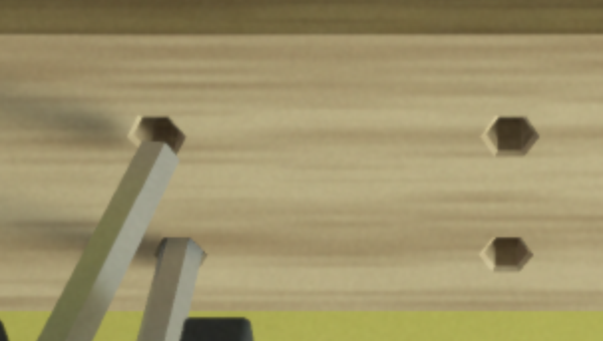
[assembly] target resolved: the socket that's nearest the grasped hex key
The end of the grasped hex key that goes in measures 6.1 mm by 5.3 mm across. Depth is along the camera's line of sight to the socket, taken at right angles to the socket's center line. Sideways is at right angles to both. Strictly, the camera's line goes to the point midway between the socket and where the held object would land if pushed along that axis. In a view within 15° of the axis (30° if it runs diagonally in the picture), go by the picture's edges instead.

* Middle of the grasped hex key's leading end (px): (157, 155)
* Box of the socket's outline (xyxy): [133, 119, 180, 153]
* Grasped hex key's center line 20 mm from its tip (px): (104, 262)
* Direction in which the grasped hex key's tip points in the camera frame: [0.13, -0.65, 0.75]
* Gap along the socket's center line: 3 mm
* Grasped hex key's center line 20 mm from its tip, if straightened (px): (126, 262)
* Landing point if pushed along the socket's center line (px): (162, 139)
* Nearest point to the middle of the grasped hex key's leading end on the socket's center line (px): (152, 152)

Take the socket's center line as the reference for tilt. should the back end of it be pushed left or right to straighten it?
right

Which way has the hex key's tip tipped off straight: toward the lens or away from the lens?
Toward the lens, by 3°.

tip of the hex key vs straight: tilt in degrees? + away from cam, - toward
-3°
